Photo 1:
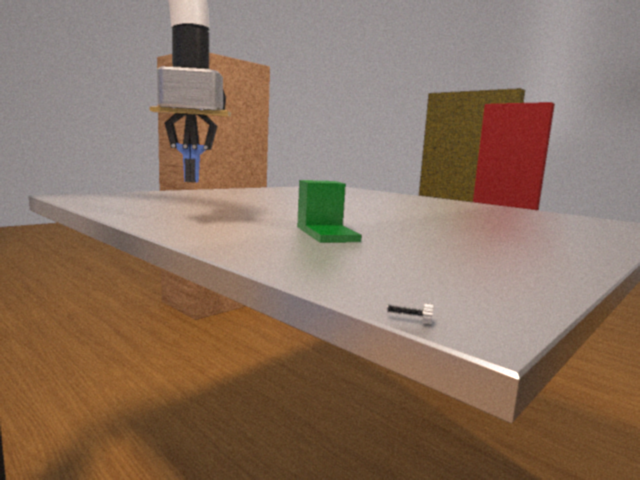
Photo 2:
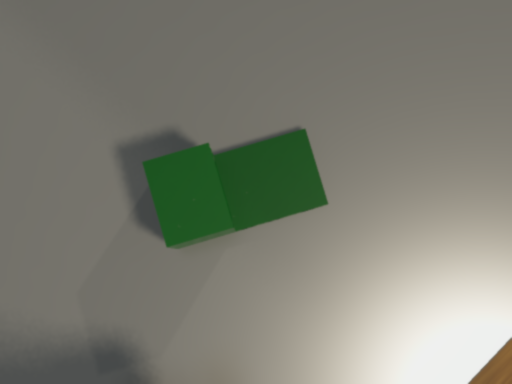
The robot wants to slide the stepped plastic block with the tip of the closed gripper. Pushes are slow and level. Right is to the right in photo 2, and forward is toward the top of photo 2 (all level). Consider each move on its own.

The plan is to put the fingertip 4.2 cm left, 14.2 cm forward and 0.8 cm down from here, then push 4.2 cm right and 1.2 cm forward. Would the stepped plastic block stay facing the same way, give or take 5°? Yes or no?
No

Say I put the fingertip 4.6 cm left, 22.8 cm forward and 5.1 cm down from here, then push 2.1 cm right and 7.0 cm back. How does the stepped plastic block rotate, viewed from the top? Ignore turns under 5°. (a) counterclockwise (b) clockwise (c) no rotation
a

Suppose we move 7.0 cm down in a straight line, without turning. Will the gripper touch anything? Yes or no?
Yes

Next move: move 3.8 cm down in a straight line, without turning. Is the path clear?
Yes.

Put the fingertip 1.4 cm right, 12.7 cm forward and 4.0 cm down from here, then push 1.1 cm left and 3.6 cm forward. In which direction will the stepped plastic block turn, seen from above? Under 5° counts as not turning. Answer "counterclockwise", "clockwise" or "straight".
straight

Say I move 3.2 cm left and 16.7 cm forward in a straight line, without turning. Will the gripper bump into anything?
Yes

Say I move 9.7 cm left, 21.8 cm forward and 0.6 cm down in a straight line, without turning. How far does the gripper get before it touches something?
All the way

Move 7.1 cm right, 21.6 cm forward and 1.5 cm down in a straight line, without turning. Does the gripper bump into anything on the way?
No.
